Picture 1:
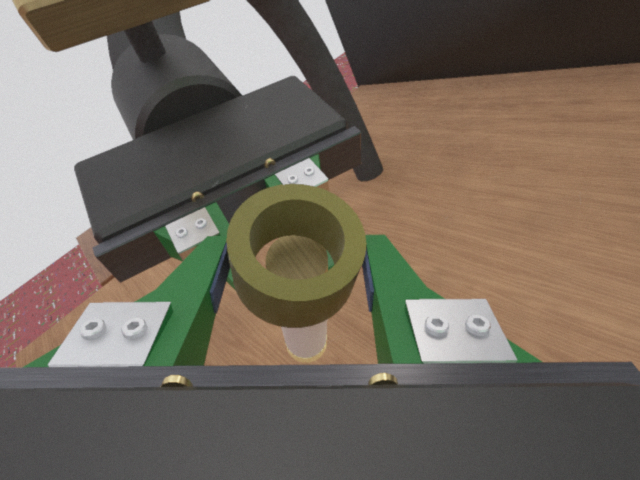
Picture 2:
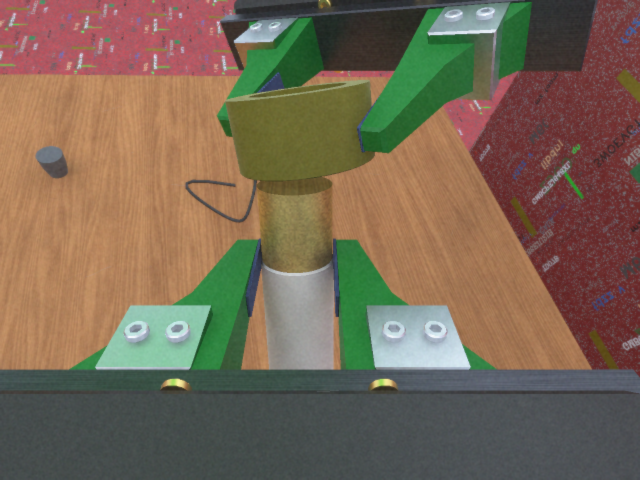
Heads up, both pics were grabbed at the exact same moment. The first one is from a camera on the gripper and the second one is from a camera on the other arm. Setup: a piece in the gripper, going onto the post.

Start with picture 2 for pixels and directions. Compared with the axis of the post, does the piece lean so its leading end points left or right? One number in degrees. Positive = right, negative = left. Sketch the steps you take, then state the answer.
Leading end at (307, 161)
10 mm back along its center line: (302, 125)
If it were straight, that would be at (306, 124)
The difference has a component of 4.3 px left
At about 3.73 px/mm, that's 4.3 / 3.73 = 1.2 mm
Its rear end leans asin(1.2 / 10) = 7° that way, so its leading end points right
Final answer: +7

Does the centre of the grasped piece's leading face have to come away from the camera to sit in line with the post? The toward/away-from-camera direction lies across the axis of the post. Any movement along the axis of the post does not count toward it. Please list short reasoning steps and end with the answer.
Picture 2: leading end at (307, 161), post at (294, 183)
Picture 1: leading end at (294, 270), post at (296, 259)
Let g be the gap along the axis, d the offset away from picture 2's camera, and s the offset to the right in picture 2
s ≈ 3.7 mm
In picture 2 it looks 6.0 mm out along the axis: 0.96 g + 0.28 d = 6.0
In picture 1 it looks -3.2 mm out along the axis: 0.46 g - 0.8 d - 0.4 s = -3.2
Solving: g = 4.8 mm, d = 4.9 mm
Final answer: no

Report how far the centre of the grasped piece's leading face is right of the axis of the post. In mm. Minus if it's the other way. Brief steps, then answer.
Leading end at (307, 161), post at (294, 183)
Gap along the axis ≈ 4.8 mm
Pushed straight on, it lands at (307, 178)
Its miss has a component of 13.2 px right
Scale that way ≈ 3.61 px/mm
Offset = 13.2 / 3.61 = 3.7 mm
Final answer: +3.7

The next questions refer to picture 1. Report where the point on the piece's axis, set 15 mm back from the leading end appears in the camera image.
(296, 244)

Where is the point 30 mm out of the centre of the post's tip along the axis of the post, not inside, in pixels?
(290, 207)

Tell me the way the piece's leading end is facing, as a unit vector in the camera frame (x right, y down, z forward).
[-0.10, 0.54, 0.84]

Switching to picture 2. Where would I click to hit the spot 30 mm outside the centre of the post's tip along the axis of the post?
(290, 63)

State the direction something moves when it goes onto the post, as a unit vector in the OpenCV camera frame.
[0.01, 0.91, 0.41]

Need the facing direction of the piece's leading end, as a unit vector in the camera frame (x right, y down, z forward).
[0.13, 0.91, 0.40]

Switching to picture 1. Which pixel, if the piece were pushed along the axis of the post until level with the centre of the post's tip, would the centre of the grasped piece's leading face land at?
(295, 276)
